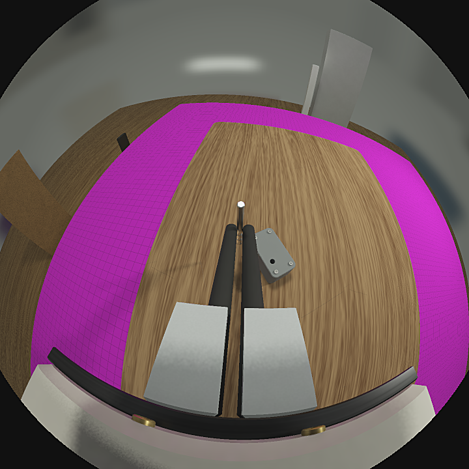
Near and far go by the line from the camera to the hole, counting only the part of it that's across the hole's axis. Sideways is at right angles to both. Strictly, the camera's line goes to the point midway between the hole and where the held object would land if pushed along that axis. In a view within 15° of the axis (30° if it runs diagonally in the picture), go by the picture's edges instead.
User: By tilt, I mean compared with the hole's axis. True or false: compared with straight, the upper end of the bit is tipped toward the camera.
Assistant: True

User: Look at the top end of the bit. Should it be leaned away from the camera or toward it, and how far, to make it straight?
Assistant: Away from the camera, 8.9 degrees

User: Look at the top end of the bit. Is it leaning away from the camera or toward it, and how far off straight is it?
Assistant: Toward the camera, 8.9 degrees

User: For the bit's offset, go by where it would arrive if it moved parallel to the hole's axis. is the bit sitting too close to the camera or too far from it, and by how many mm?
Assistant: too far from the camera, 4 mm

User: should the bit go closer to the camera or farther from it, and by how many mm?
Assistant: closer to the camera, 4 mm

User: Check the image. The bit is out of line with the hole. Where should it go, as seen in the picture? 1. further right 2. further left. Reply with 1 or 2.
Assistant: 1

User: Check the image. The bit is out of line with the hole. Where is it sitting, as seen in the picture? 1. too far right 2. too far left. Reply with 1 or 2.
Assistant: 2

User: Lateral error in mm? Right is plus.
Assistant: -36 mm
